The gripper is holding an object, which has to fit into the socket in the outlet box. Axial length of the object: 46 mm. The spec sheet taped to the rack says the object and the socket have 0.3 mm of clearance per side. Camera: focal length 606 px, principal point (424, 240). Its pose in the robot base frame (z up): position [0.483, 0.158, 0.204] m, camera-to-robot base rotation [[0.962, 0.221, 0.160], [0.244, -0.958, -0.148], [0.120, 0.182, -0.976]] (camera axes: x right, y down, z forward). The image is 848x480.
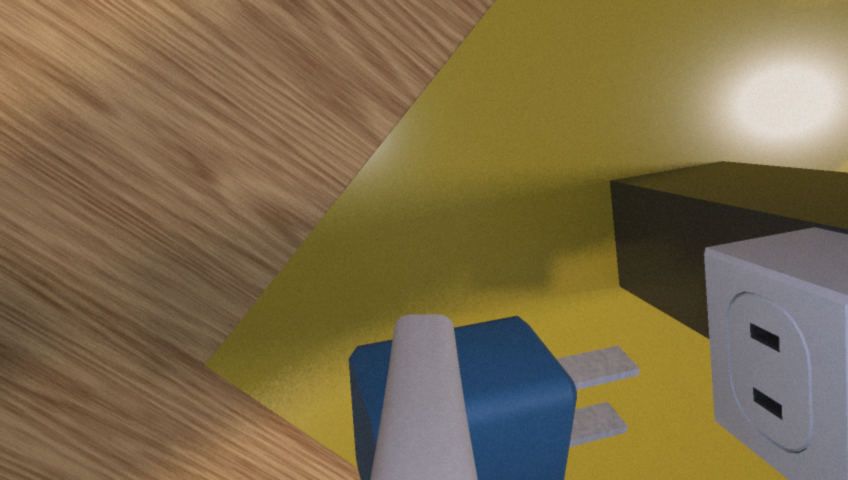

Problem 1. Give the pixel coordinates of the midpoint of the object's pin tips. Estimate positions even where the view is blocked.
(623, 388)
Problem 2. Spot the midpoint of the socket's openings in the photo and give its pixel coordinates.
(765, 370)
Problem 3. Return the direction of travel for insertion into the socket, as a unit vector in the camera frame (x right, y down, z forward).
[0.98, -0.17, 0.09]
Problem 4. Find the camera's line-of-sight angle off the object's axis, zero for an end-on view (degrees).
60 degrees
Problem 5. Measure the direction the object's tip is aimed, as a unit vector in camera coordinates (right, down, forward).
[0.95, -0.14, 0.27]
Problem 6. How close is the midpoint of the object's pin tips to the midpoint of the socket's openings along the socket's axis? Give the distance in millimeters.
26.5 mm
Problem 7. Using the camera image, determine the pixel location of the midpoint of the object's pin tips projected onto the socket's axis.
(624, 399)
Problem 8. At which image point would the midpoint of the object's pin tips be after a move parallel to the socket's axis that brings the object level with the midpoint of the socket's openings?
(766, 359)
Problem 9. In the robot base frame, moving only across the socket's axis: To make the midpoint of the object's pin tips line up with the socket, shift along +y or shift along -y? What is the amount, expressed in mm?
-y, 2.0 mm
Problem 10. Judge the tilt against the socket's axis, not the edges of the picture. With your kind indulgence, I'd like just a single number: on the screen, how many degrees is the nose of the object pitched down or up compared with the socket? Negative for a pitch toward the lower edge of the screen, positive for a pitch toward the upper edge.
+2°
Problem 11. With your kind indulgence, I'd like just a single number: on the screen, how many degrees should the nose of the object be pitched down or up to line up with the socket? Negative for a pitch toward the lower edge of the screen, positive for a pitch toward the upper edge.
-2°
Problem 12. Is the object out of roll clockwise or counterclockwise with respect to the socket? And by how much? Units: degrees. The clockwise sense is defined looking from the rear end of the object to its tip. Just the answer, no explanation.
Clockwise, 18 degrees
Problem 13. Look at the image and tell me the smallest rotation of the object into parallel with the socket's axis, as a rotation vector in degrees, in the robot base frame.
[4, -9, 4]
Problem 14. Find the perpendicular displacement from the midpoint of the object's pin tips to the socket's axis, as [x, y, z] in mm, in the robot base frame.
[0.9, -2.0, -0.3]
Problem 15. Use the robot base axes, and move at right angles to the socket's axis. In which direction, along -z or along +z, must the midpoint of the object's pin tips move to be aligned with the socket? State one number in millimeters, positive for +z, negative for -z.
-0.3
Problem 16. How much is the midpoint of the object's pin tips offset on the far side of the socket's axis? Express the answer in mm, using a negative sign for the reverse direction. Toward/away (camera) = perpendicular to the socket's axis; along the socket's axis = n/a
-1.3
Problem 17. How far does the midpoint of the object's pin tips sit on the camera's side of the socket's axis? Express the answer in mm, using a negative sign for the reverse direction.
1.3
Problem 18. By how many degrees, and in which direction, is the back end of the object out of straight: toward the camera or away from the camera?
10°, toward the camera
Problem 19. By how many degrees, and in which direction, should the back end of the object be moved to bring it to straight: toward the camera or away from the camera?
10°, away from the camera
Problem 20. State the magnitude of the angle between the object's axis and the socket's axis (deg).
10 degrees
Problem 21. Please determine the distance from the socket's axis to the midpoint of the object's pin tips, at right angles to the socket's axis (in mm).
2.2 mm
